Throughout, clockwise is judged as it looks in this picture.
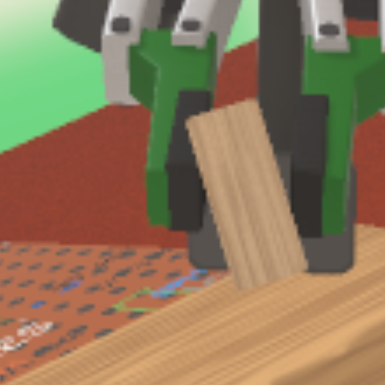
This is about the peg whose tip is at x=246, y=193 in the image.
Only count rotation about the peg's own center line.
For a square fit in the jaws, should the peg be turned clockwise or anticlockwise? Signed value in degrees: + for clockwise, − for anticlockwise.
19
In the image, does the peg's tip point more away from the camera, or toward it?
Toward
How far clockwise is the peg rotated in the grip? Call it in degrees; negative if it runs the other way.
-19
